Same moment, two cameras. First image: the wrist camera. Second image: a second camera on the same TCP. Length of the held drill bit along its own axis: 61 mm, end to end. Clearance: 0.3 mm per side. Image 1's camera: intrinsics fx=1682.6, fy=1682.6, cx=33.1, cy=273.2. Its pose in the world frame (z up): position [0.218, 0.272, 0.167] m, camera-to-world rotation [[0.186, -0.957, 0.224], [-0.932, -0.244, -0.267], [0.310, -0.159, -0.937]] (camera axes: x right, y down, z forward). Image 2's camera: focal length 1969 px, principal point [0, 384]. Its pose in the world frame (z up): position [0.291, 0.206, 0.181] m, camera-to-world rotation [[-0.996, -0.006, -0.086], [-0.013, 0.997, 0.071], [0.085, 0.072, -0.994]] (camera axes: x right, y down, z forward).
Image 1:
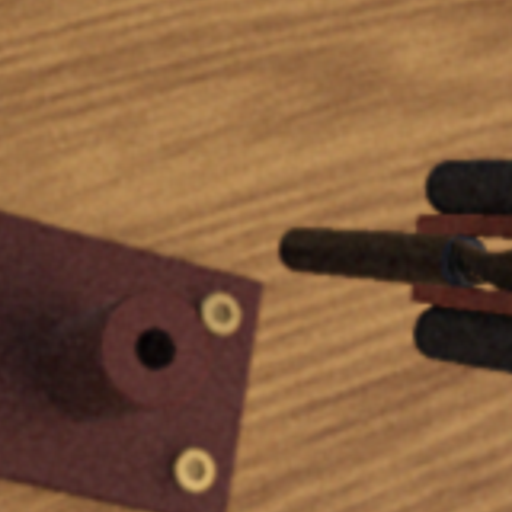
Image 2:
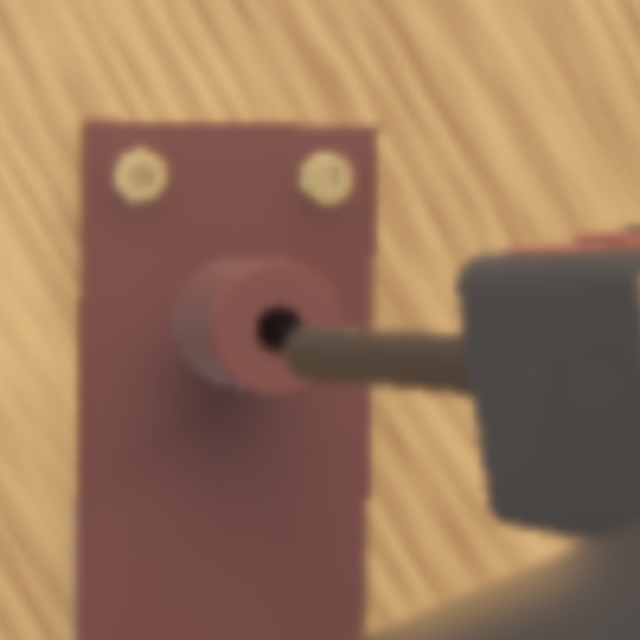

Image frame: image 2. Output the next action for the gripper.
Swing the held drill bit's tail end 12 degrees left, pivoting on its leading end. Move the held drill bit 5.0 mm right. Then push it straight in.
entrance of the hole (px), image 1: [155, 348]
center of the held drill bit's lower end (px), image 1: [296, 249]
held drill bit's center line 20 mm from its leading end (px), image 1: [415, 258]
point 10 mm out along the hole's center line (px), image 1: [194, 336]
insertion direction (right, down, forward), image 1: [-0.31, 0.16, 0.94]
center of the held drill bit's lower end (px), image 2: [306, 352]
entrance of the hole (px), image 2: [279, 330]
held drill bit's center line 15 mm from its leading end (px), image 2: [406, 360]
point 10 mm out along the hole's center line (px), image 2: [306, 335]
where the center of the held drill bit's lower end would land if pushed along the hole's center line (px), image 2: [223, 333]
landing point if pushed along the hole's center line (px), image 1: [160, 300]
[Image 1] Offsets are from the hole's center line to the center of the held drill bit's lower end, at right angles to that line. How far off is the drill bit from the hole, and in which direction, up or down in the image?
4.5 mm up
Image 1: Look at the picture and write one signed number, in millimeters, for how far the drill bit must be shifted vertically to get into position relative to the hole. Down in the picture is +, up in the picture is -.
+4.5 mm
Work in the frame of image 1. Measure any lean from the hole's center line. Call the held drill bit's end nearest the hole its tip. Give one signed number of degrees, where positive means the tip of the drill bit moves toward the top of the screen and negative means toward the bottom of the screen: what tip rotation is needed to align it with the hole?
-11
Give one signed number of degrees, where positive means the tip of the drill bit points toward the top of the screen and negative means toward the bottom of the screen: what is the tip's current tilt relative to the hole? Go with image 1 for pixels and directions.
11
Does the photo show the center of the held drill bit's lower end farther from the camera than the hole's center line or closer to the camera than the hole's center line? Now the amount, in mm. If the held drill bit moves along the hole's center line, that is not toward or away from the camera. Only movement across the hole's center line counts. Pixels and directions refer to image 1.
2.3 mm farther
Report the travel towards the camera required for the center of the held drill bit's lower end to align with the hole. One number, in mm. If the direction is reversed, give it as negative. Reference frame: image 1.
2.3
